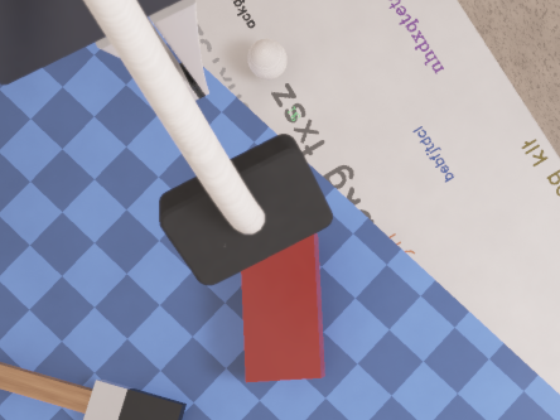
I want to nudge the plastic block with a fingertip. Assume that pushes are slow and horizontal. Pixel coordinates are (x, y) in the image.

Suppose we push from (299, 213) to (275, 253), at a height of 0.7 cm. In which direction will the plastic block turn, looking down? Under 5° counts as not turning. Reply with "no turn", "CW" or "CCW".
CCW
